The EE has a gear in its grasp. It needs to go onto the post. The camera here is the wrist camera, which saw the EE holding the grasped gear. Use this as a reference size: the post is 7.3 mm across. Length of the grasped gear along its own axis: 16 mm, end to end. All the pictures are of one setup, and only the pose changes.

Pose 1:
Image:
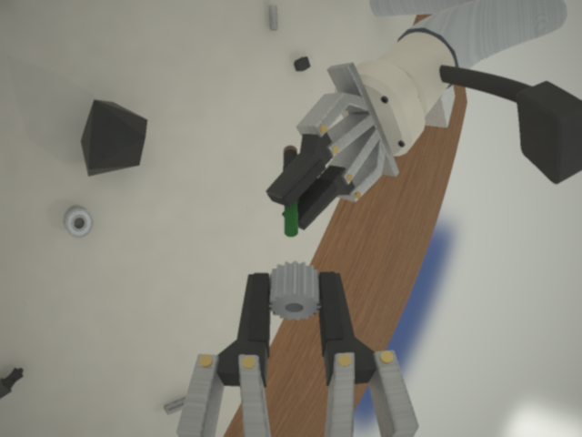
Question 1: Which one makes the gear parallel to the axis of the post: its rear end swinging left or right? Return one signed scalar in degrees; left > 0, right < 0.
-2
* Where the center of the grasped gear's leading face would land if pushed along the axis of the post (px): [293, 231]
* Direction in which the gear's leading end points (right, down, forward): [0.02, -0.68, 0.73]

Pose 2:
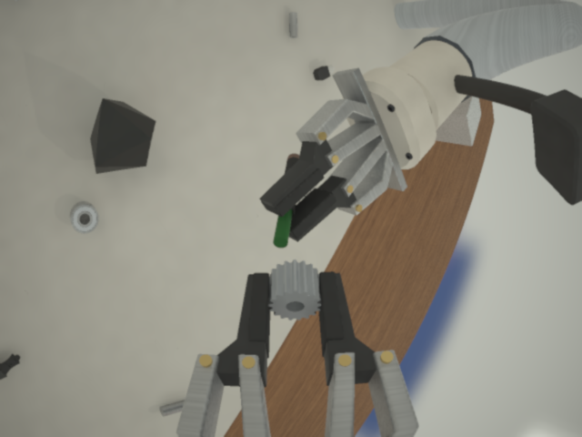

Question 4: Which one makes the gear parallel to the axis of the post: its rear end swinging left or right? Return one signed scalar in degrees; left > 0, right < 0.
6
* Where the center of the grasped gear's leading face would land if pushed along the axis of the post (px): [297, 246]
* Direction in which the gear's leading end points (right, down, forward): [-0.01, -0.64, 0.77]
